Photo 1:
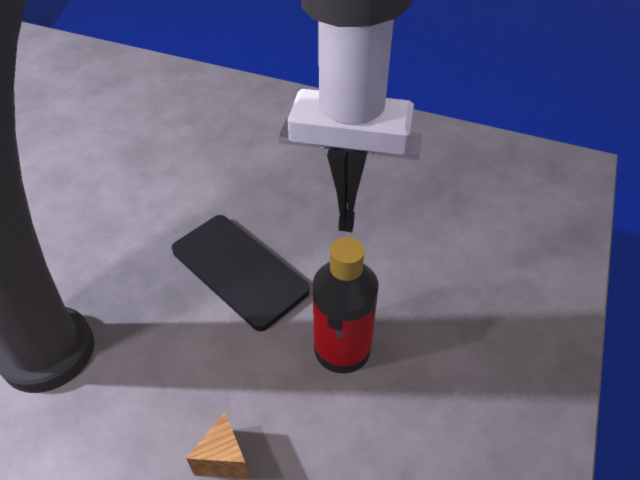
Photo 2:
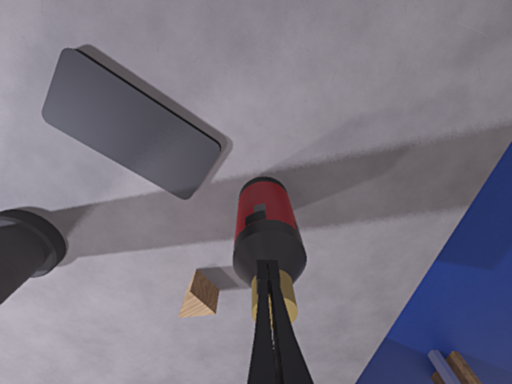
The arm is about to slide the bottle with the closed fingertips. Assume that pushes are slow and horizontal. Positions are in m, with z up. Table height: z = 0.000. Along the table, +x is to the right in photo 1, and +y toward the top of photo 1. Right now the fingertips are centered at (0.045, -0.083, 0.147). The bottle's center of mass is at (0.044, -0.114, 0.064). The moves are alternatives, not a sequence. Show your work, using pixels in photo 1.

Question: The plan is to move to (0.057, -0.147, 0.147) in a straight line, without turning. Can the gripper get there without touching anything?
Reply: Path of the gripper's tip: (346, 227) to (365, 286)
Height above the table: 0.147 m to 0.147 m
After 0.013 m, a finger hits the bottle at (351, 242).
Answer: No

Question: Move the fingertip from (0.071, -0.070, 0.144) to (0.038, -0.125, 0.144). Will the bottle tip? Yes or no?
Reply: Center of mass: (344, 312)
Path: (375, 219) to (339, 267)
The push is 0.144 m up, and the edge of the base is 0.029 m past the center of mass.
Tipping takes table friction over about 0.2, and most tables have more.
Answer: Yes

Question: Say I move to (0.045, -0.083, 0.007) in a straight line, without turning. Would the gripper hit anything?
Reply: Path of the gripper's tip: (346, 227) to (342, 318)
Height above the table: 0.147 m to 0.007 m
After 0.036 m, a finger hits the bottle at (347, 258).
Answer: Yes.
